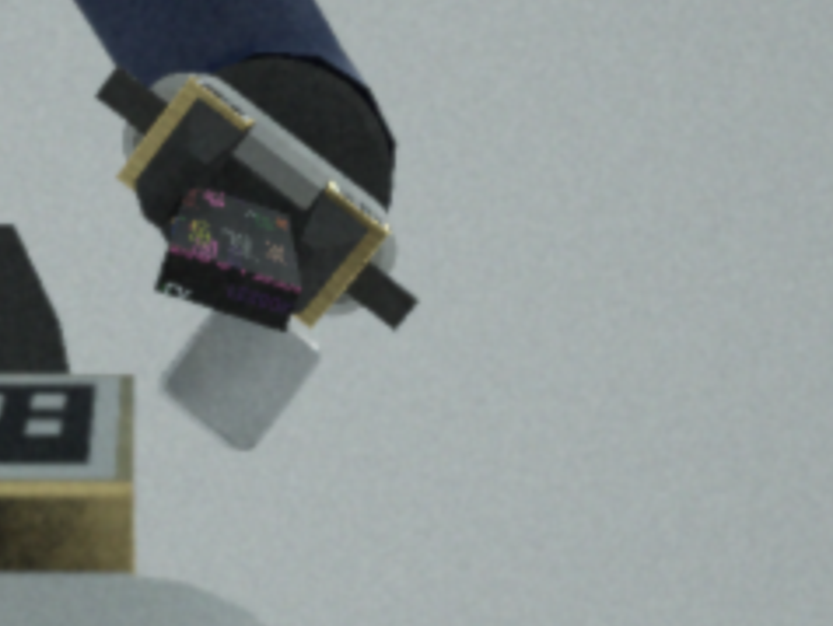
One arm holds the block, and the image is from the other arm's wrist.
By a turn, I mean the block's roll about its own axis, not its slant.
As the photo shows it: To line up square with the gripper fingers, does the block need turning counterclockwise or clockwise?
Clockwise
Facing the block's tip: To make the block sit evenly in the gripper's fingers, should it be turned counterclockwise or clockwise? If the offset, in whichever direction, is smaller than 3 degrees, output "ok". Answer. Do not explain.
Clockwise
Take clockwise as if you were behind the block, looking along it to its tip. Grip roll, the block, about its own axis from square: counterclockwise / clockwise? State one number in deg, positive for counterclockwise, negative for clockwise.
-20
